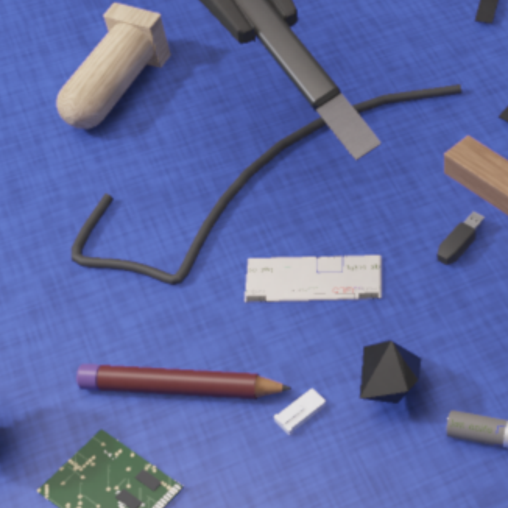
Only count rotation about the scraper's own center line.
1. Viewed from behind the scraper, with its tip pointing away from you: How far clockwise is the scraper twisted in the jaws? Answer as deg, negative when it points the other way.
14

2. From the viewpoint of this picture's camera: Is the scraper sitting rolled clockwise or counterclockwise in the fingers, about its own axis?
counterclockwise
